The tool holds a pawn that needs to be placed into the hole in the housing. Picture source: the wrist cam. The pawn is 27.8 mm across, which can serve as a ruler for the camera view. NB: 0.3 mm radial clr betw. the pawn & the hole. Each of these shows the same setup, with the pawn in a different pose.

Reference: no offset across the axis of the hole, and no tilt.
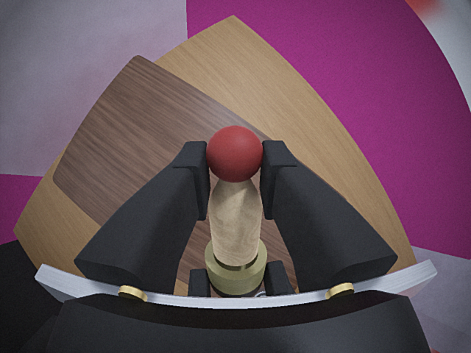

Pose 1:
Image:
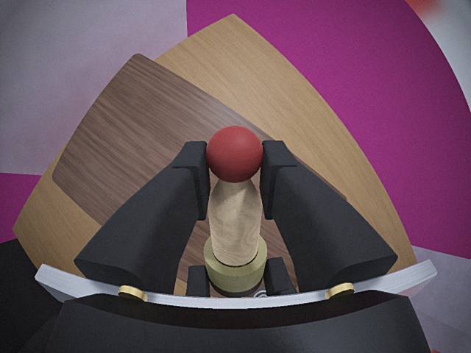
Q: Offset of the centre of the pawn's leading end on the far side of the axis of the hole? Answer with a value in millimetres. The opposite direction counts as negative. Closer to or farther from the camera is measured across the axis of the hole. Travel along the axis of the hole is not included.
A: 0.0

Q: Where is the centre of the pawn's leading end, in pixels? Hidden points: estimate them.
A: x=235, y=247

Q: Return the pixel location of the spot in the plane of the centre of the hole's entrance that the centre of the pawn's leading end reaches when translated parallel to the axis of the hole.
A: x=235, y=248

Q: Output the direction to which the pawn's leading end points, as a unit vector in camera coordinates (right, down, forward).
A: [0.00, 0.85, 0.53]

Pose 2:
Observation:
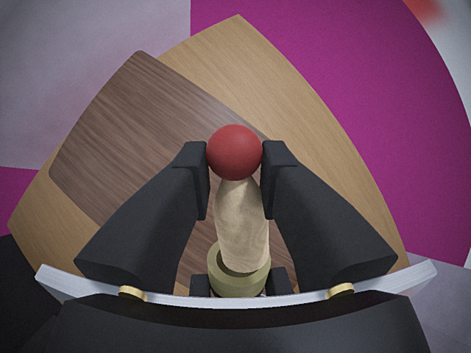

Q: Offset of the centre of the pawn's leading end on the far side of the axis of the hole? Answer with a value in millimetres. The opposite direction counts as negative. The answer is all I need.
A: -1.1

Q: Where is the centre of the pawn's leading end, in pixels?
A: x=245, y=255

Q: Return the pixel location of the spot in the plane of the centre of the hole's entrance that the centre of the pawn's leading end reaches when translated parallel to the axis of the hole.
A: x=244, y=260

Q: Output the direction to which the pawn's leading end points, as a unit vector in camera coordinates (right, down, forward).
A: [0.10, 0.90, 0.42]

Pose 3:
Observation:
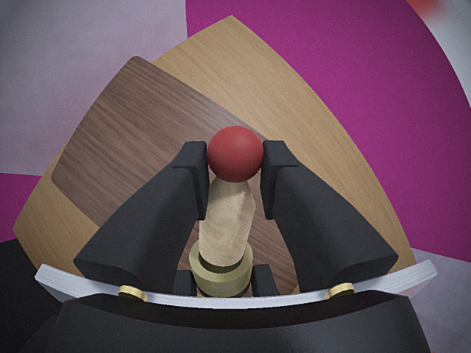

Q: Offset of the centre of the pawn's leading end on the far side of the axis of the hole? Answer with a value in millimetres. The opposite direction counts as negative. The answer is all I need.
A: 1.9

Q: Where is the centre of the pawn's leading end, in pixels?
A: x=221, y=248

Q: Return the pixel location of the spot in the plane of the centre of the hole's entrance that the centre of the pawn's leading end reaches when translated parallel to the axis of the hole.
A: x=221, y=252

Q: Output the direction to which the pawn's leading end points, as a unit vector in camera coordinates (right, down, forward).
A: [-0.13, 0.85, 0.51]
